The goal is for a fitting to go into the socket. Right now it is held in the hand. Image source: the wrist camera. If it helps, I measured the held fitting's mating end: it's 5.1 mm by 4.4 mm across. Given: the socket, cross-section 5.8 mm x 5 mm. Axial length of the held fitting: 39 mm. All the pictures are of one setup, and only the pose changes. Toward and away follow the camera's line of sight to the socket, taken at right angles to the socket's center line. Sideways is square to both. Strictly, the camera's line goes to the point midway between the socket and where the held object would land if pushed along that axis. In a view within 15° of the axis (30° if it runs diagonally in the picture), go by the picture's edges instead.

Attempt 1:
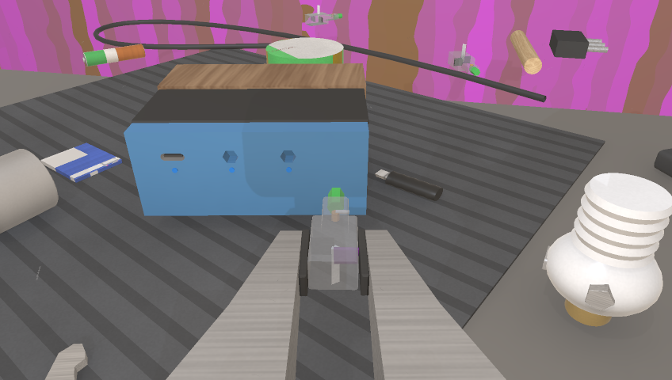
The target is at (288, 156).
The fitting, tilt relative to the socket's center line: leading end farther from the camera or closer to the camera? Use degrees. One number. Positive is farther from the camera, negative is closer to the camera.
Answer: -1
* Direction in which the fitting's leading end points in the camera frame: [0.02, -0.53, 0.85]
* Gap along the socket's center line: 24.0 mm

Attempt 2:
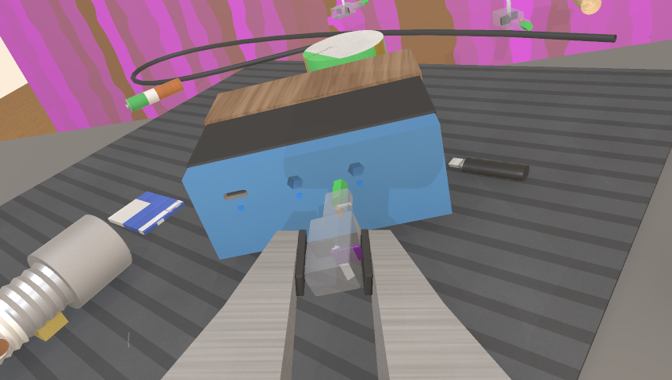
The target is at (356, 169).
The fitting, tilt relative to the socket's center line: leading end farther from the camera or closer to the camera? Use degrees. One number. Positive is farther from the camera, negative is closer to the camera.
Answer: -7
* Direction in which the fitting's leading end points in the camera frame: [0.06, -0.64, 0.77]
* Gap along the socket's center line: 8.0 mm

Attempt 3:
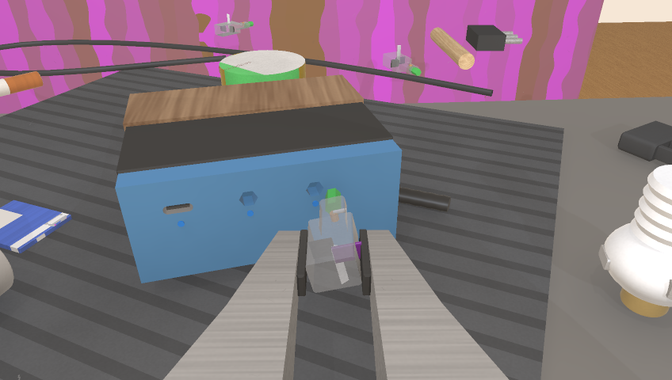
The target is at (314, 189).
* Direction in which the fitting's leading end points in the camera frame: [-0.01, -0.52, 0.86]
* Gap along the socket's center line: 0.8 mm
